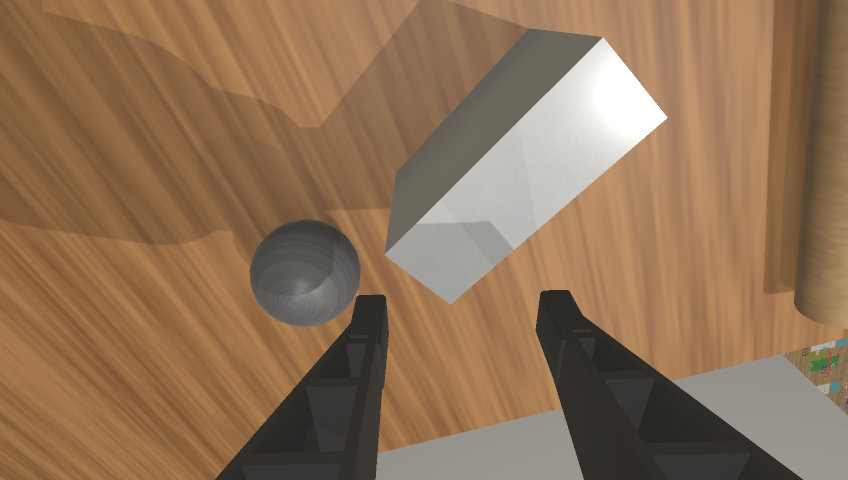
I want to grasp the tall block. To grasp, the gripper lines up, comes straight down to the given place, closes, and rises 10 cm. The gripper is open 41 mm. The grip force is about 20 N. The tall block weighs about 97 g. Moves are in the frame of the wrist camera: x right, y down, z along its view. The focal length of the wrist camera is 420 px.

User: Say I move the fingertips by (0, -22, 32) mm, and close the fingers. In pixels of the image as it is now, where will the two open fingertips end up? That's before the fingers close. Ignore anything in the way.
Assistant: (396, 237) and (513, 234)

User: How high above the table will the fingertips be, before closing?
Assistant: 29 mm

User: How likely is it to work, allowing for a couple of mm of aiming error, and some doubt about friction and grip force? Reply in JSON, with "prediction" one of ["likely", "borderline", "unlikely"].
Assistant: {"prediction": "unlikely"}

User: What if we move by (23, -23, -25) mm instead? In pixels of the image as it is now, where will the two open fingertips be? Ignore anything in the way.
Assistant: (486, 228) and (678, 223)

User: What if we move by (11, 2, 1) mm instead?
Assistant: (426, 323) and (574, 319)

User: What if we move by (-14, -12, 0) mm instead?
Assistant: (338, 272) and (487, 268)
